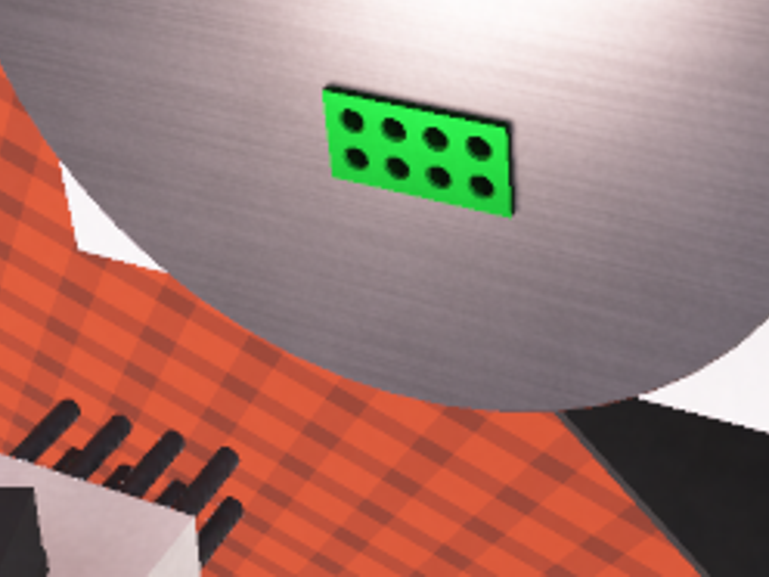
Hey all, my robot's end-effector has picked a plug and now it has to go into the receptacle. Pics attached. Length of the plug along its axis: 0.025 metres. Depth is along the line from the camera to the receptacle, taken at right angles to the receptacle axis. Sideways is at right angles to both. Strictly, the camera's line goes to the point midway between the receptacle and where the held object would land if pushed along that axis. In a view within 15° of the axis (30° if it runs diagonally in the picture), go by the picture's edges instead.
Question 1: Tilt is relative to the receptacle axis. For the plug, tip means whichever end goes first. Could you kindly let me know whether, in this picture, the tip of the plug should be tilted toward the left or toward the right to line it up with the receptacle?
The tip should be tilted toward the left.

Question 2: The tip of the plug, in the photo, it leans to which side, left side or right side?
right

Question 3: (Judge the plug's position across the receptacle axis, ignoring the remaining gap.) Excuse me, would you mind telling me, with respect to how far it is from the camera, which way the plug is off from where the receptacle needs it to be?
Too near the camera

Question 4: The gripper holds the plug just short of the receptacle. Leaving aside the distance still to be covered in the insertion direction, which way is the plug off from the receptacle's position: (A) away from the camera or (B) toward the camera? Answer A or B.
B

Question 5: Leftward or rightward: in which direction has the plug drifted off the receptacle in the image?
Leftward

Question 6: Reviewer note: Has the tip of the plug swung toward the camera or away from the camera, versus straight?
The tip has swung 5° away from the camera.

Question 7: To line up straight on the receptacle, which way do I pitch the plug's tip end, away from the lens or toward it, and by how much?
Toward the lens, 5°

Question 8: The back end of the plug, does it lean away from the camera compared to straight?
No
